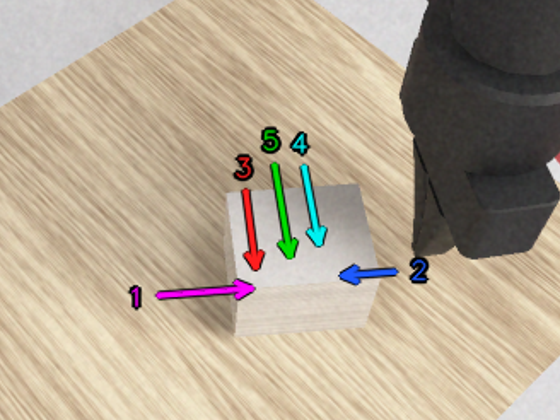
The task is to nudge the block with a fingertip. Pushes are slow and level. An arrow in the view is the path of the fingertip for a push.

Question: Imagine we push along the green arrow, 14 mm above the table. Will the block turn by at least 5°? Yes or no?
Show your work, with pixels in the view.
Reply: The push goes from (274, 165) to (290, 255).
In the view, it goes mostly down.
The center of mass is at (296, 261). Projected to the push's height, it's at (293, 273).
The push's line passes through the center of mass.
Pushing down, through the center of mass, slides it with almost no turn.
Answer: No
